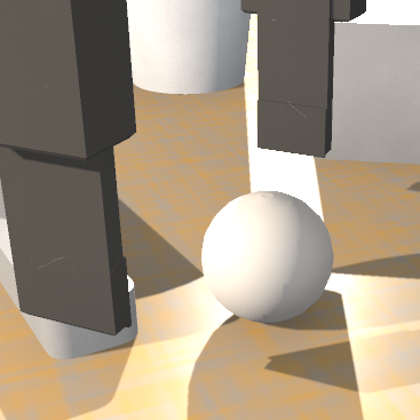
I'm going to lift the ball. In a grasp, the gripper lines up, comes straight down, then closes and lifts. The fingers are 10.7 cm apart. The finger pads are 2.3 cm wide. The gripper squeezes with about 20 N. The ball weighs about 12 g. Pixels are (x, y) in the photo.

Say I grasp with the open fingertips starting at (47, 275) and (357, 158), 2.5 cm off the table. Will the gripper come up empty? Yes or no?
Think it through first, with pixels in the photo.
Way in: clear.
The fingers overlap it by 0.8 cm from their tips.
They meet a corner or a slope.
That's too steep for friction to hold.
Answer: Yes
